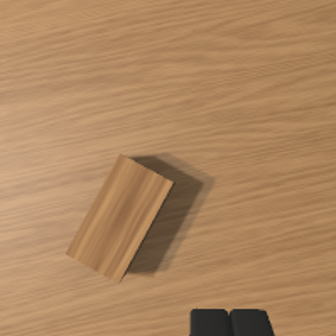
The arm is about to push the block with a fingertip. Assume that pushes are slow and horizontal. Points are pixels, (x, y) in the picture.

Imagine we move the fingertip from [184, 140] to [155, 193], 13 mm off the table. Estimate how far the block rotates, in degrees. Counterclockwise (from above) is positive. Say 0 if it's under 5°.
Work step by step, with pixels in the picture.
In the picture, it goes mostly down.
The center of mass is at [123, 216].
The push's line passes right of the center of mass.
Pushing down, right of the center of mass, turns it clockwise.
Answer: -6
